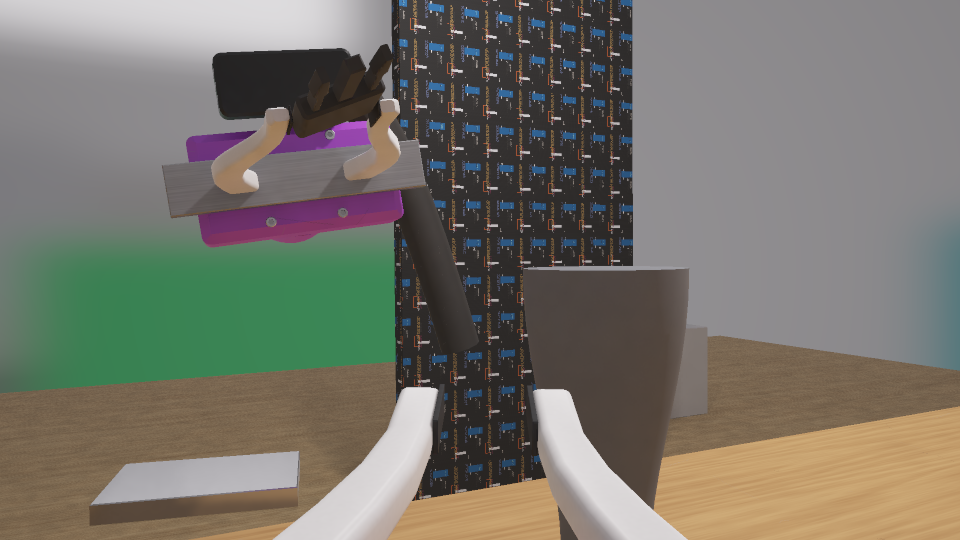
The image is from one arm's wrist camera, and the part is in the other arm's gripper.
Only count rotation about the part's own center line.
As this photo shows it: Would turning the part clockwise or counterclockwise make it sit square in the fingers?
clockwise
